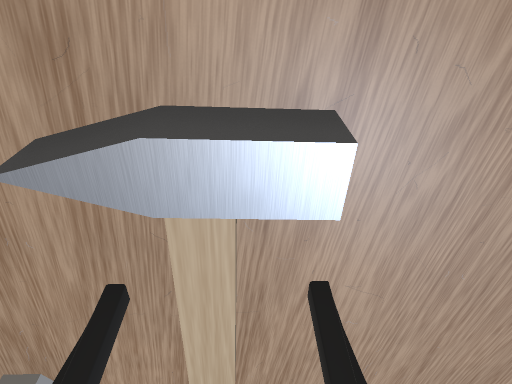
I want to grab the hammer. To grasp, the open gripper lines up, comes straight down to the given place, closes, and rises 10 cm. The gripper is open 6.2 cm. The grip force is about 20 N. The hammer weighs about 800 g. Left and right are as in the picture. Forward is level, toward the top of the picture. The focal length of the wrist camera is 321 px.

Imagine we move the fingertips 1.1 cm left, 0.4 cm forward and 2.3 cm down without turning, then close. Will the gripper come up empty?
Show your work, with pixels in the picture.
Open fingertips: [115, 237] and [272, 235]
Their height above the table: 2.8 cm
Way in: clear.
Between the pads: nothing. They close 0.4 cm short of it.
Answer: Yes.

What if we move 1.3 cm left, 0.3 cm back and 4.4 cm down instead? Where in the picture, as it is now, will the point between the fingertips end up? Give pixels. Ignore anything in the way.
[197, 218]
